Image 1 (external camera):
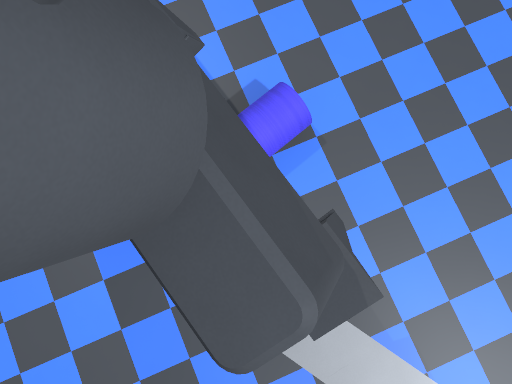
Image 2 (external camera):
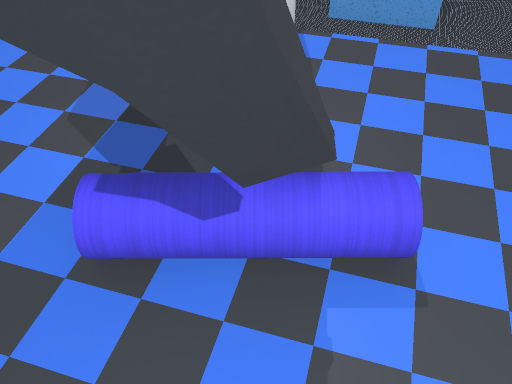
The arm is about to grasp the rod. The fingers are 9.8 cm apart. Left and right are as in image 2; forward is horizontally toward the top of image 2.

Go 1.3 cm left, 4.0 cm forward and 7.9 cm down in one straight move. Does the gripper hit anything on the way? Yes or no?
No
